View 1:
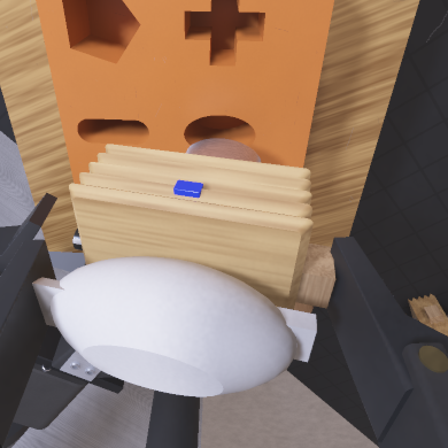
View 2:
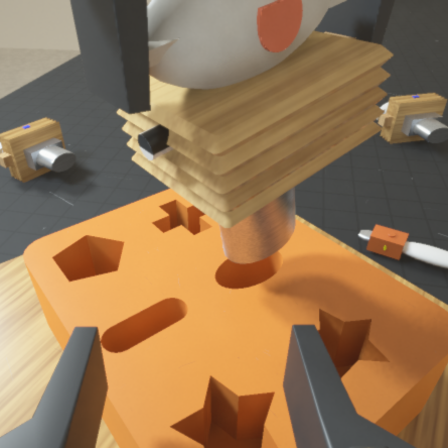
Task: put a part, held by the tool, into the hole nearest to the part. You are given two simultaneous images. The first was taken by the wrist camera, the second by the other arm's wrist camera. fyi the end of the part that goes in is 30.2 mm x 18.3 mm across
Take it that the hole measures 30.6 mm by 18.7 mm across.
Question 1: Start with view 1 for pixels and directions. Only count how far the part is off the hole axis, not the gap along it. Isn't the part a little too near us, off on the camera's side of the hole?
No

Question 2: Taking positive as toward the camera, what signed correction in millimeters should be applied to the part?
+2.8 mm

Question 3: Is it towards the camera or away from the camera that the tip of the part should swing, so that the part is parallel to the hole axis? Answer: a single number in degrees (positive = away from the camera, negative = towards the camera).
0

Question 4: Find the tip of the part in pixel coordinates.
(223, 158)

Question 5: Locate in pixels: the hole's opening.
(219, 135)

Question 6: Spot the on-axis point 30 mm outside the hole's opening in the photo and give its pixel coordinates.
(218, 173)

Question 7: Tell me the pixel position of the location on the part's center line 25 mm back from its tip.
(210, 194)

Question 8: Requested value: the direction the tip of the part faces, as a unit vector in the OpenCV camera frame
[0.23, -0.52, 0.83]

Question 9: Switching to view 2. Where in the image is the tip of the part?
(260, 239)

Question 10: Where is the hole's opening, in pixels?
(249, 267)

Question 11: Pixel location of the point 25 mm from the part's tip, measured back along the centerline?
(255, 183)

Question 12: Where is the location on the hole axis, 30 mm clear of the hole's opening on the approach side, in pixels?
(253, 200)

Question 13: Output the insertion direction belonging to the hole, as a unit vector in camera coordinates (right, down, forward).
[0.02, 0.79, 0.61]

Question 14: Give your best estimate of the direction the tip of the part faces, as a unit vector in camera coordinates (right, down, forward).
[0.16, 0.71, 0.68]

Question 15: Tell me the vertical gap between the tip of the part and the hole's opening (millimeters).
14.2

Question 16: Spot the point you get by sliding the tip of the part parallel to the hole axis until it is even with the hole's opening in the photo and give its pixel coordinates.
(258, 268)

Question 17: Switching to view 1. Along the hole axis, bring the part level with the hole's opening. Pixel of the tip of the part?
(223, 141)
